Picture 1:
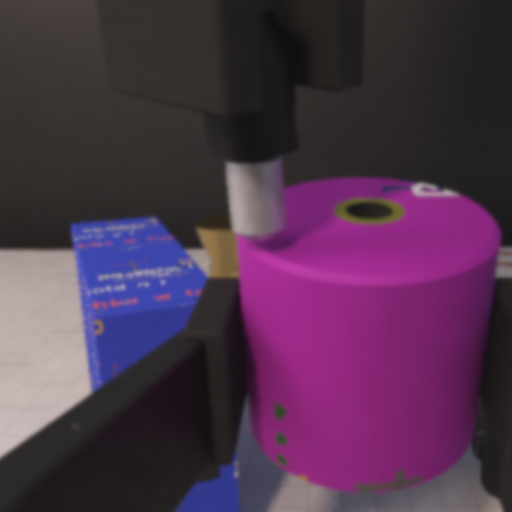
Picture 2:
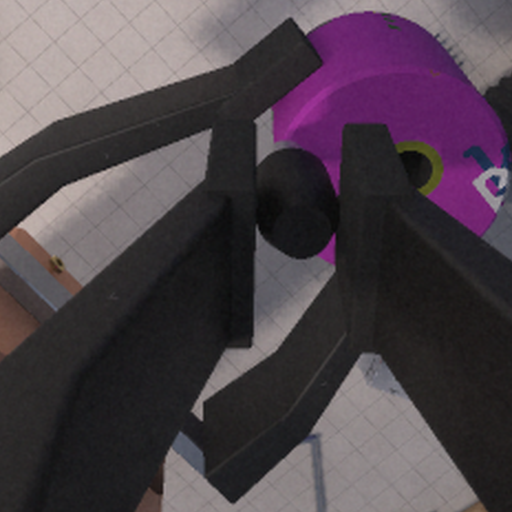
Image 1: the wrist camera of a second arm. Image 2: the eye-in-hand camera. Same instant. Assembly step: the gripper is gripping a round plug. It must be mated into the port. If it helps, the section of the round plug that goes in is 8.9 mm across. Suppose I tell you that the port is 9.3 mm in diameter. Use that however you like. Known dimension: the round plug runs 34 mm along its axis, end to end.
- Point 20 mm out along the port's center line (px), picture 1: (372, 105)
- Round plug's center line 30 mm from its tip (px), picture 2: (299, 221)

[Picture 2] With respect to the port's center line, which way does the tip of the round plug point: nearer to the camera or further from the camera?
Further

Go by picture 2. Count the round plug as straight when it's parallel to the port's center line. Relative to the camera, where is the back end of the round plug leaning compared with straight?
Toward the camera

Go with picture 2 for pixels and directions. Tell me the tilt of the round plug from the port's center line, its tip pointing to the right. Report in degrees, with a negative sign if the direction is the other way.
-4

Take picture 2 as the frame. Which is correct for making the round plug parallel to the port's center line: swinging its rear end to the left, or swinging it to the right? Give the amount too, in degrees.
Left, 4°
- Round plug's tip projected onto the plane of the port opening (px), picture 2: (284, 153)
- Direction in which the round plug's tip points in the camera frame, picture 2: [0.00, -0.26, 0.97]
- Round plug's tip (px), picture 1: (259, 234)
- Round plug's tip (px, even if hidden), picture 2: (284, 159)
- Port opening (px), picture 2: (409, 170)
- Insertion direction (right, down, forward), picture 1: [0.00, 0.90, 0.45]
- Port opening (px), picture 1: (369, 210)
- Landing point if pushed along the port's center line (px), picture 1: (260, 249)

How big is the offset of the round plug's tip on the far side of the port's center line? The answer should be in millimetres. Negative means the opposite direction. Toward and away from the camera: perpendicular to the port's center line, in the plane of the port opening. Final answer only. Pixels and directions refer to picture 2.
-10.5
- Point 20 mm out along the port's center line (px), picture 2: (430, 219)

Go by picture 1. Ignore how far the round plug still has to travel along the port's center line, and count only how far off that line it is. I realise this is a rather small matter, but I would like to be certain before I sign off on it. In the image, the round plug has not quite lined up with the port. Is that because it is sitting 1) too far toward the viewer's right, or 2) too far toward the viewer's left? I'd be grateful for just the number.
2

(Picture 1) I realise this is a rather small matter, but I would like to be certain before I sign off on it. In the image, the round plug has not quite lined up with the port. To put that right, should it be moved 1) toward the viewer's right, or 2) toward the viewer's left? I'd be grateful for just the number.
1

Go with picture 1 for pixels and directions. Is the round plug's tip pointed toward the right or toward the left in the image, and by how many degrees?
Toward the right, 2°
